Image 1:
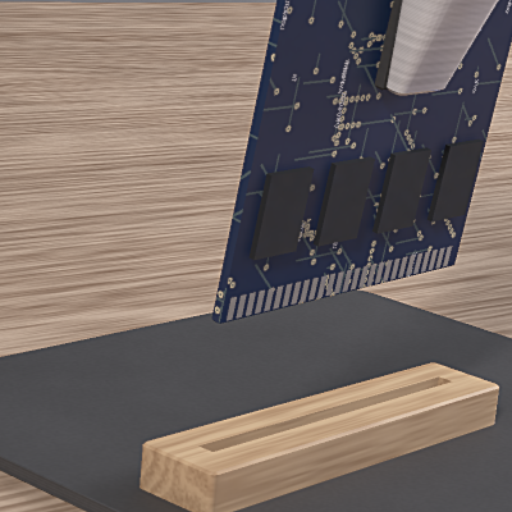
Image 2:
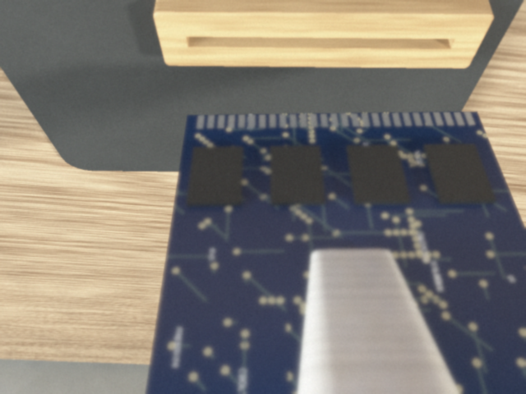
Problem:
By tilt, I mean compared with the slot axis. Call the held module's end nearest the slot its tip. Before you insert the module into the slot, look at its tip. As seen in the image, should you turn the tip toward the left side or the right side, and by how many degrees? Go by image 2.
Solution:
The right side, 2 degrees

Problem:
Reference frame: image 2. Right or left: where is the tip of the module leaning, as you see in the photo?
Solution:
left

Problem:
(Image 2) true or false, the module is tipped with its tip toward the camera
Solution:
false

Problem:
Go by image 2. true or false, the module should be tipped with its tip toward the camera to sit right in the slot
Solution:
true

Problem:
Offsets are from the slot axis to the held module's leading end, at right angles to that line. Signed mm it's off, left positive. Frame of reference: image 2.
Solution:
-1.4 mm

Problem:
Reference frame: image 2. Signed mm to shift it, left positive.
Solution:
1.4 mm
